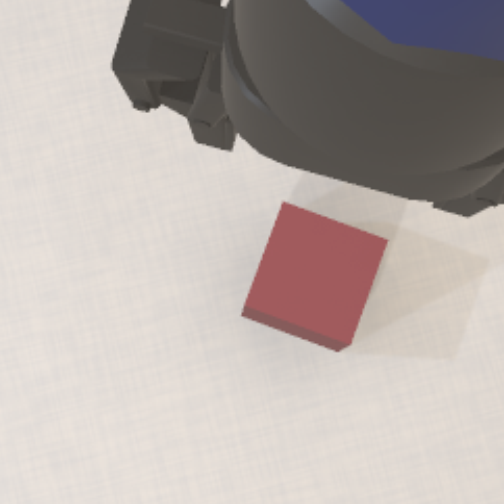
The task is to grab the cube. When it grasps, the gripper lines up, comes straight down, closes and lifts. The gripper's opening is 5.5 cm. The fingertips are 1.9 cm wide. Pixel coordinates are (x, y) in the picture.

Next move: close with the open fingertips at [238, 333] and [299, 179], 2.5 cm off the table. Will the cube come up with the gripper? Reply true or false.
true
